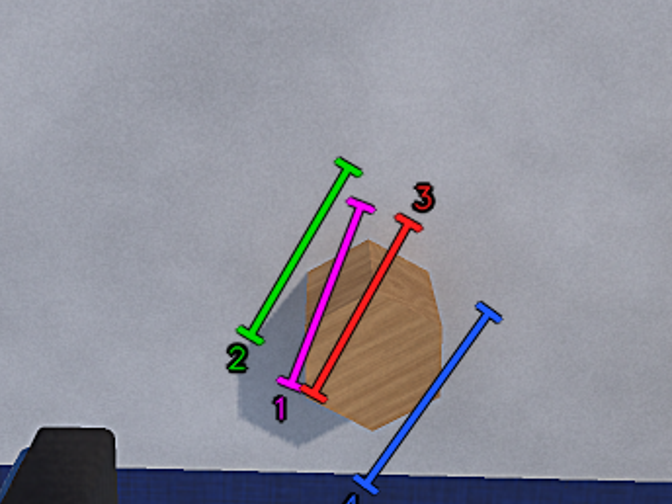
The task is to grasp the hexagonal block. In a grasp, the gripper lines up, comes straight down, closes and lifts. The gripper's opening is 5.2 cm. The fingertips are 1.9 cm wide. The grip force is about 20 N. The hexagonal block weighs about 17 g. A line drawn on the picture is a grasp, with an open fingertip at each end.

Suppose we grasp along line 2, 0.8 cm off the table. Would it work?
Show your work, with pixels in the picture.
Open fingertips: (250, 335) and (348, 167)
Way in: clear.
The fingers overlap it by 2.4 cm from their tips.
They meet a corner or a slope.
That's too steep for friction to hold.
Answer: No.
